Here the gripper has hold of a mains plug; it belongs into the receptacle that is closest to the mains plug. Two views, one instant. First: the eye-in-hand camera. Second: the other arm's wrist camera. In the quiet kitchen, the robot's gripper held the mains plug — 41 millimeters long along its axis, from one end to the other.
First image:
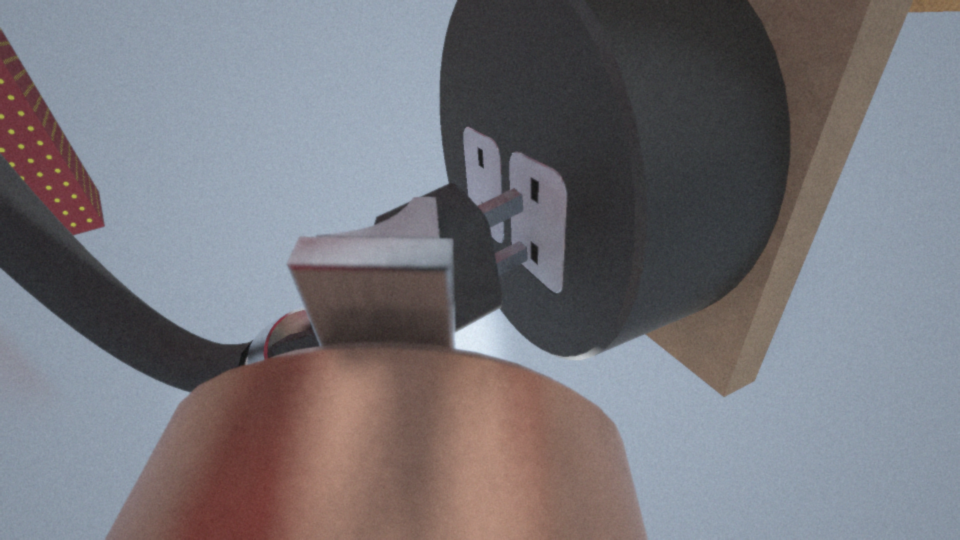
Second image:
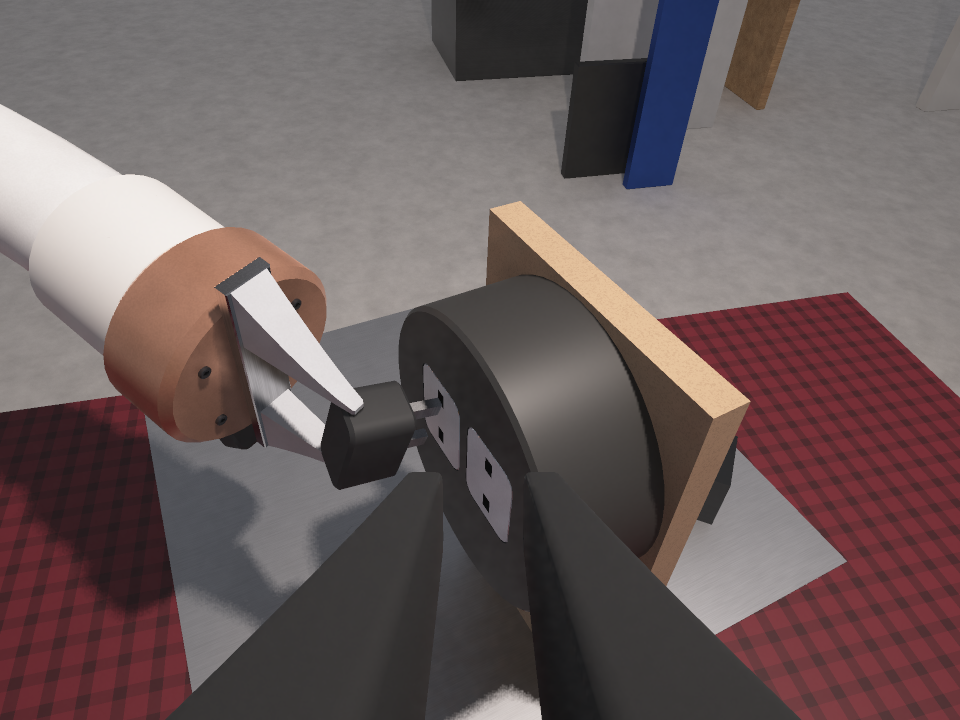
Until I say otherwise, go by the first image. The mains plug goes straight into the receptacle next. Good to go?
No. Swing the mains plug's back end 10° up in the image and 5° toward the camera, pivoting on its leading end. Roll it 13° counterclockwise, as seen from its back end. Then guide it straight in.
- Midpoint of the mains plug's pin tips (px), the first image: x=522, y=226
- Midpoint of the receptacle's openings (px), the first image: x=534, y=223
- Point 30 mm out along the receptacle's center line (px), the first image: x=446, y=248
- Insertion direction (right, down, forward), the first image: [0.90, -0.28, 0.32]
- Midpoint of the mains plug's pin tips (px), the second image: x=431, y=421
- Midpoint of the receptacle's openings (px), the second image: x=440, y=417
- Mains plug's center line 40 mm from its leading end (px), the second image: x=336, y=442
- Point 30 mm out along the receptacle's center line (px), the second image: x=372, y=444
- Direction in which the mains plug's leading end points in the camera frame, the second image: [0.85, -0.15, 0.50]
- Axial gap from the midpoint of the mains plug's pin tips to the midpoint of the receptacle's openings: 4 mm
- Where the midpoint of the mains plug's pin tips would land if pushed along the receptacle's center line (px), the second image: x=441, y=417
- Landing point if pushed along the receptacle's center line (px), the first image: x=534, y=222
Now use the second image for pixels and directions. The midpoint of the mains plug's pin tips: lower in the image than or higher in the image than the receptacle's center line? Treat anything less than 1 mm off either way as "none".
none
